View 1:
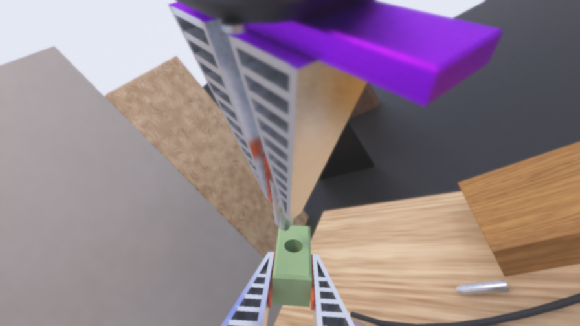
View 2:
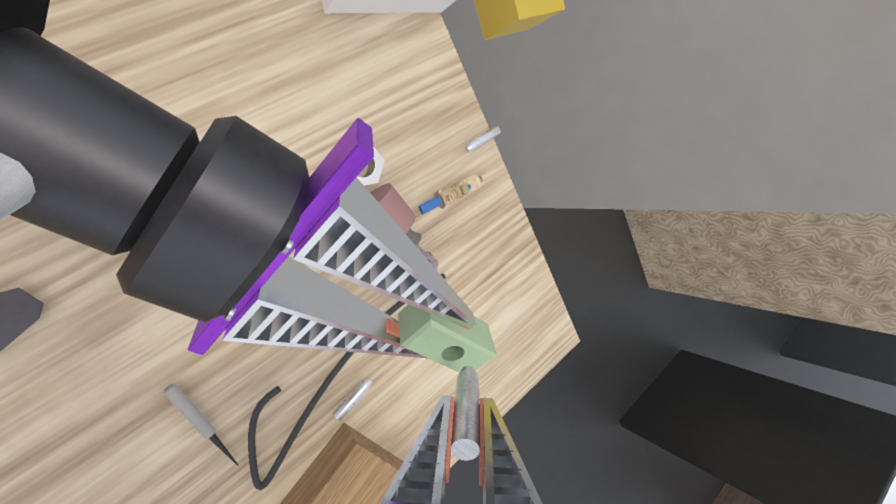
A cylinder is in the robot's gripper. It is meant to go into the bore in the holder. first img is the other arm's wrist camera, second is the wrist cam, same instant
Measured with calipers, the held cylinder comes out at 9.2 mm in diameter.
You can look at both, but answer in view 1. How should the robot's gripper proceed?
Swing the cylinder's back end 4° right and 20° away from the camera, pivoting on its leading end. Move the cylinder 5 mm right and 1 mm towards the camera. Then push it straight in.

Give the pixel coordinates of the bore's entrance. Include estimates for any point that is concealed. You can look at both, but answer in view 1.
(293,245)

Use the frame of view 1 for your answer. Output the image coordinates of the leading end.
(284,226)

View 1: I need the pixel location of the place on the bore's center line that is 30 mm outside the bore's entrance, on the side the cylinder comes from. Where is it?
(295,198)

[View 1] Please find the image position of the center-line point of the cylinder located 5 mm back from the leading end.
(284,220)

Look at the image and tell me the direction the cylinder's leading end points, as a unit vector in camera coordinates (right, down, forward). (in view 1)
[0.04, 0.71, 0.70]

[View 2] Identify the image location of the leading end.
(468,371)

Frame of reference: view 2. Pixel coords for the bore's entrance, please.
(452,353)

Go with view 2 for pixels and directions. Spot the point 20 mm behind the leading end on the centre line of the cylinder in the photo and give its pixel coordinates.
(466,407)

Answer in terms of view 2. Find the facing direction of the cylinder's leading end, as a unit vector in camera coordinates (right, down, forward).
[0.07, -0.38, 0.92]

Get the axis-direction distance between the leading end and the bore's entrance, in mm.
12

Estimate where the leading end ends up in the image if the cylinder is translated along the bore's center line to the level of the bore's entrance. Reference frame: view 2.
(463,348)

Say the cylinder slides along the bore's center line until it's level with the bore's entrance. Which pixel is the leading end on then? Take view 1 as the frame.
(284,243)
